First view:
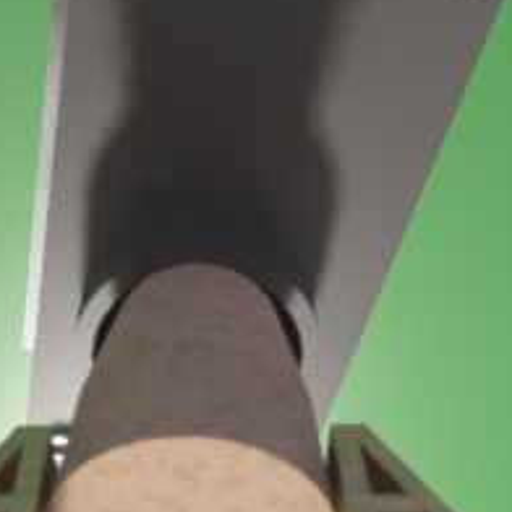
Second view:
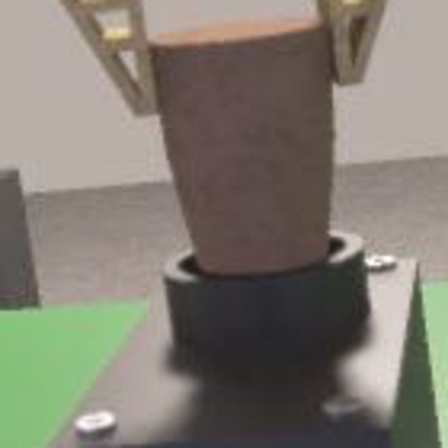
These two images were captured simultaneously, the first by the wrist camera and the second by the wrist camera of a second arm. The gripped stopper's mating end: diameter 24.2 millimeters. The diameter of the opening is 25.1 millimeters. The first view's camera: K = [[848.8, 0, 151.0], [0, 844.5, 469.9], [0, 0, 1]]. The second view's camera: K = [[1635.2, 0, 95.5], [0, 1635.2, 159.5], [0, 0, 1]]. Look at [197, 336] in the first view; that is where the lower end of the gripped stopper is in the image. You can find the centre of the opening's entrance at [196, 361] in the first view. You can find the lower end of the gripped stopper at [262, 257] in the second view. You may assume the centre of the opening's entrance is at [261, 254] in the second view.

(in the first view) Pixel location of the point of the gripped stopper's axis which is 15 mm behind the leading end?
[194, 418]
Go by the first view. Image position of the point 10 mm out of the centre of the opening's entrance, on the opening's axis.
[197, 414]
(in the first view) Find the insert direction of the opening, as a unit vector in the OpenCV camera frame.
[0.03, -0.69, 0.73]
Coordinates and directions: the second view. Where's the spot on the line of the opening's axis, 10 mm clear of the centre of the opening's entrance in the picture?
[252, 187]
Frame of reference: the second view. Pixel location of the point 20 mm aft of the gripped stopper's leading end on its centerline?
[247, 120]
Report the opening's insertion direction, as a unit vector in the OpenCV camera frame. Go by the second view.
[0.15, 0.98, 0.15]
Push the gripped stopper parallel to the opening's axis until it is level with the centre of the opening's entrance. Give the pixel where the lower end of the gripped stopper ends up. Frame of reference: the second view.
[263, 260]
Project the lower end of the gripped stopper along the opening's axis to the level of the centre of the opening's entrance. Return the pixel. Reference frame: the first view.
[197, 334]
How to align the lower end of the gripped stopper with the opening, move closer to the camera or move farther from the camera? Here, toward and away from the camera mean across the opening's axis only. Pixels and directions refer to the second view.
Farther
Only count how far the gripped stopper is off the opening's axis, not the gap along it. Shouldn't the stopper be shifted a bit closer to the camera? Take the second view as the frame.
No
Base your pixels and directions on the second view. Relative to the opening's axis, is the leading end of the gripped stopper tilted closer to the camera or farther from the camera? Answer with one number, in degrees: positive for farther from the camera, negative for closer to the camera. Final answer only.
1
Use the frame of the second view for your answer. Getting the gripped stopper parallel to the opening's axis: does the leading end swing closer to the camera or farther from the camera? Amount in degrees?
1 degree closer
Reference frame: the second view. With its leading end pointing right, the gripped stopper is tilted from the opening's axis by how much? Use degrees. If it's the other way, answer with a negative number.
-2
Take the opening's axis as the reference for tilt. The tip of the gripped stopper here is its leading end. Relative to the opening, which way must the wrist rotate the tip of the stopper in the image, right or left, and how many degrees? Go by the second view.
Right, 2 degrees
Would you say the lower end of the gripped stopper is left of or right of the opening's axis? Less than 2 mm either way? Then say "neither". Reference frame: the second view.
neither
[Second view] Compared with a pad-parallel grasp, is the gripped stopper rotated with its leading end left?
Yes
